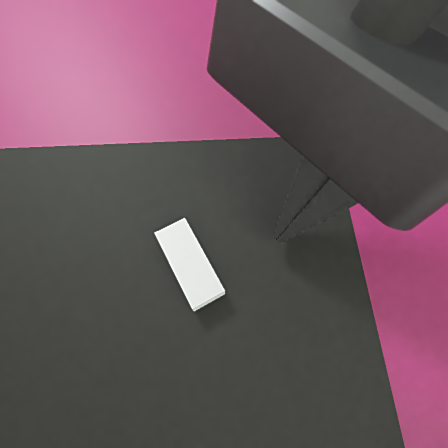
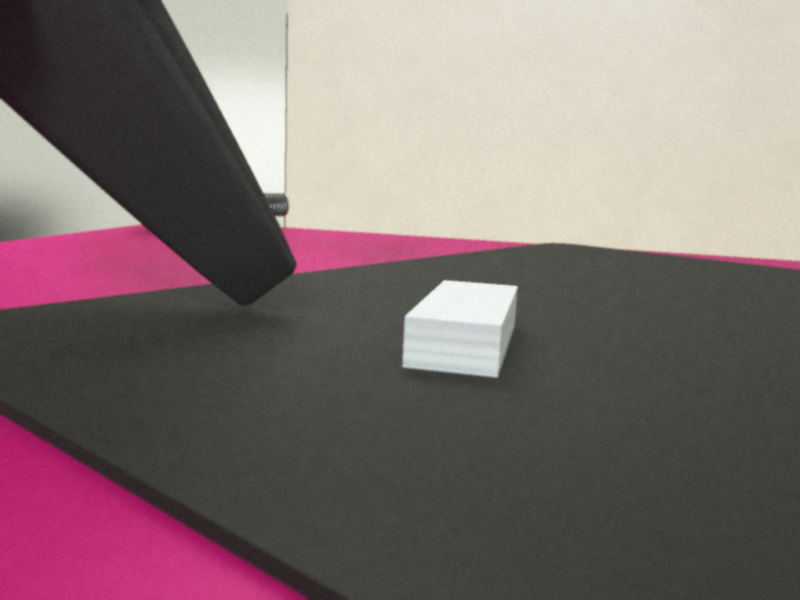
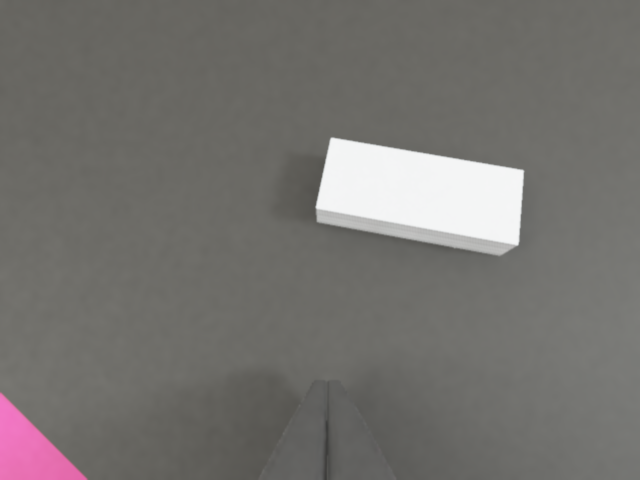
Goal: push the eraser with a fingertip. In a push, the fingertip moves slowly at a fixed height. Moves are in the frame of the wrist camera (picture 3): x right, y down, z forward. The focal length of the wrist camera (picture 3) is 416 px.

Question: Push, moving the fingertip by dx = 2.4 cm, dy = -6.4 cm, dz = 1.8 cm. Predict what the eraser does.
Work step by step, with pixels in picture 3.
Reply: The push goes from [327, 408] to [415, 147].
In picture 3, it goes mostly up.
The center of mass is at [416, 197].
The push's line passes left of the center of mass.
Pushing up, left of the center of mass, turns it clockwise.
Answer: It slides, and turns clockwise by about 50° (seen from above).

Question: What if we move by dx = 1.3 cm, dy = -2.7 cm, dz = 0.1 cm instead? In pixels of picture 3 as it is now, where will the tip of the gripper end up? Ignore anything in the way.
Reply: [382, 291]

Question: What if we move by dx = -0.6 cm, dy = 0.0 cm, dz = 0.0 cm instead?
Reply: [302, 408]

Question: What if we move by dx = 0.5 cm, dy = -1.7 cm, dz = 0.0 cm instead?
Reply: [347, 335]
